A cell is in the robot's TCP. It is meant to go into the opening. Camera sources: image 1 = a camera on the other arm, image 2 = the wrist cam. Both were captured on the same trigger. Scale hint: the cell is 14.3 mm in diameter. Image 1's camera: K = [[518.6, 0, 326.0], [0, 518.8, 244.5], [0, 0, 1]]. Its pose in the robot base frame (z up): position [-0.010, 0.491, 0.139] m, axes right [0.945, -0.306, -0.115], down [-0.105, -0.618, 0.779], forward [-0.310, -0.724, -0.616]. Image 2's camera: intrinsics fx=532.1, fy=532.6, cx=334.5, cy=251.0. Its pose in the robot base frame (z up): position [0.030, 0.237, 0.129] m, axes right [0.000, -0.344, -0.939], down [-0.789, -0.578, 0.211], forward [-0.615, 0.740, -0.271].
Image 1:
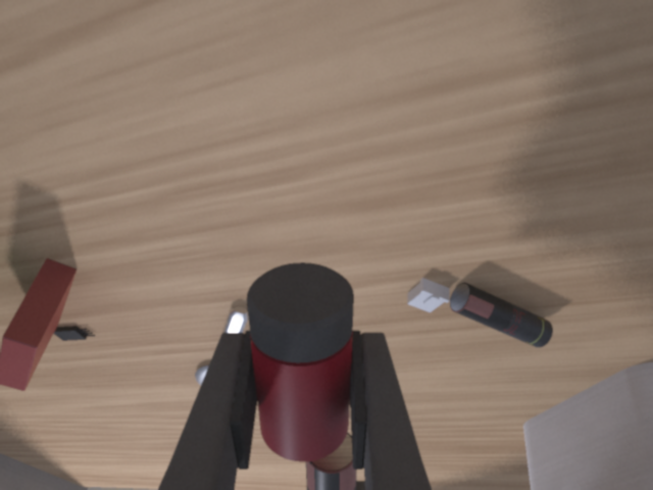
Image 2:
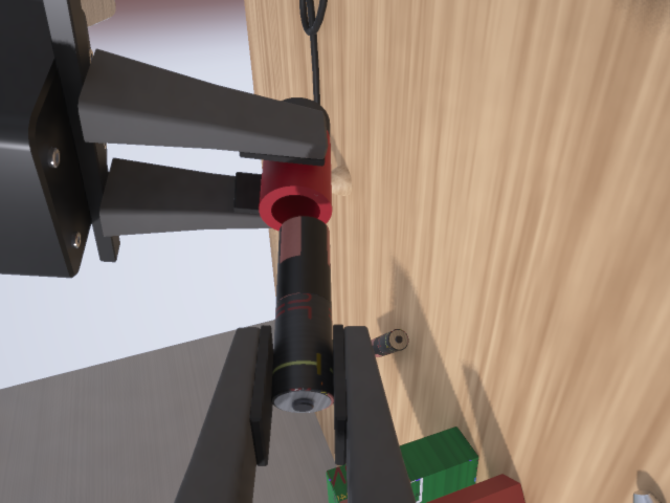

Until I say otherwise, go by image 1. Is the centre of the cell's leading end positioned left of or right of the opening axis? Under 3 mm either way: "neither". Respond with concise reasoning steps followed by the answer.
Tip at (331, 448), opening at (304, 422)
Gap along the axis ≈ 13.3 mm
Pushed straight in, it lands at (331, 416)
Its miss has a component of 27.2 px right
Scale that way ≈ 3.92 px/mm
Offset = 27.2 / 3.92 = 6.9 mm
So: Right

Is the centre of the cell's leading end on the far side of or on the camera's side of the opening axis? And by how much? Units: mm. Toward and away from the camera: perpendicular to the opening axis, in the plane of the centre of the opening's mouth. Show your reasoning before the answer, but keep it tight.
Image 1: tip at (331, 448), opening at (304, 422)
Image 2: tip at (304, 231), opening at (295, 211)
Let g be the gap along the axis, d the offset away from image 1's camera, and s the offset to the right in image 1
s ≈ 6.9 mm
In image 1 it looks 7.1 mm out along the axis: 0.61 g - 0.79 d + 0.03 s = 7.1
In image 2 it looks 5.6 mm out along the axis: 0.75 g + 0.1 d - 0.65 s = 5.6
Solving: g = 13.2 mm, d = 1.5 mm
So: 1.5 mm to the far side

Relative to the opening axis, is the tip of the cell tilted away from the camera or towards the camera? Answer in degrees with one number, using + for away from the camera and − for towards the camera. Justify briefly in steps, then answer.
Tip at (331, 448)
10 mm back along its center line: (331, 470)
If it were straight, that would be at (331, 470)
The difference has a component of 0.1 px away from the camera
At about 3.25 px/mm, that's 0.1 / 3.25 = 0.0 mm
Its tail end leans asin(0.0 / 10) = 0° that way
So: 0
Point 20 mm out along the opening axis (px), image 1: (306, 469)
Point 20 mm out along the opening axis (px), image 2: (294, 264)
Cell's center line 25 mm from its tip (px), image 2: (303, 307)
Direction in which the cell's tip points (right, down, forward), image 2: [-0.03, -0.79, 0.61]
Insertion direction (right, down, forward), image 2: [-0.02, -0.80, 0.60]
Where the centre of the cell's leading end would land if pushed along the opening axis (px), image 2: (305, 197)
